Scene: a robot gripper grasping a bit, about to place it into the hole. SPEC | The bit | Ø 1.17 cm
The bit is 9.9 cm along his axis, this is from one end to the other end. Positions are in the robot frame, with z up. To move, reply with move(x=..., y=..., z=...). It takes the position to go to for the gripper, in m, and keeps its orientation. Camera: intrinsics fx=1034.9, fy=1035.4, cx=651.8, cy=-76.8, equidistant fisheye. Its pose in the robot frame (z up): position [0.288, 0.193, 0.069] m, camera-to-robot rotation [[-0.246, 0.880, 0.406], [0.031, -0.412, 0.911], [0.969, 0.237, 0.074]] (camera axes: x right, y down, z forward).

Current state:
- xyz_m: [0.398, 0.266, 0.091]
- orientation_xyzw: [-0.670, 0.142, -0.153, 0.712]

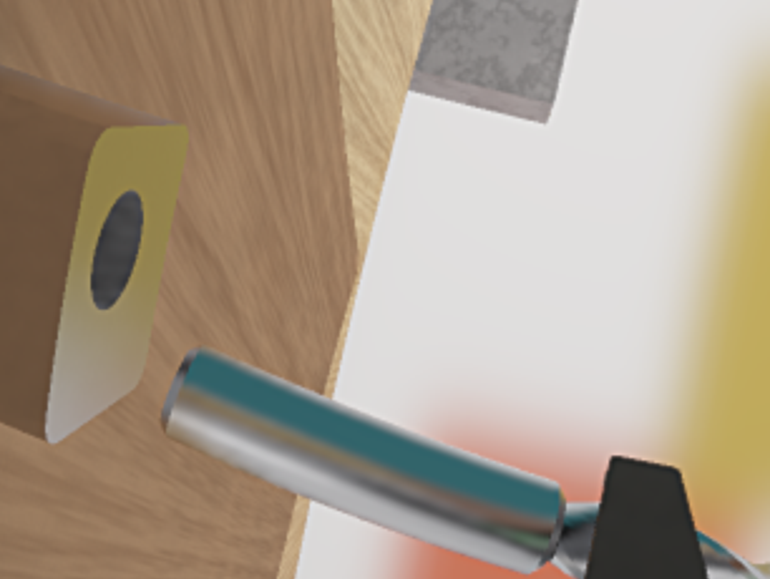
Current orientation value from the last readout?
[-0.670, 0.142, -0.153, 0.712]
